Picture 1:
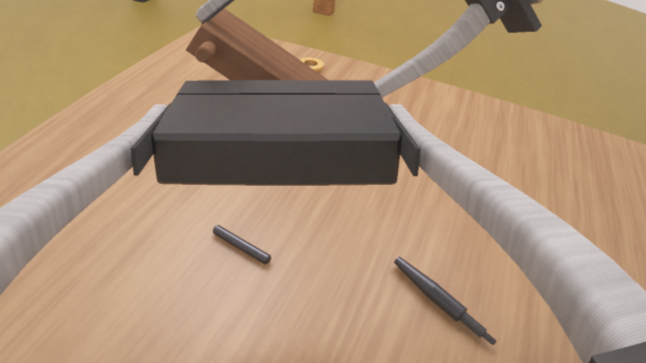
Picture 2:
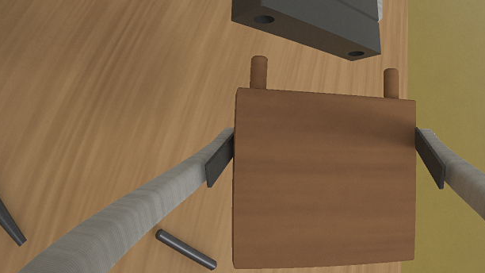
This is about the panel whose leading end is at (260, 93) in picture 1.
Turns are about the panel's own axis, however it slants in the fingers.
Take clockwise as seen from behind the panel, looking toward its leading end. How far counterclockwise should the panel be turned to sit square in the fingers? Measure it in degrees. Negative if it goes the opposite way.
17
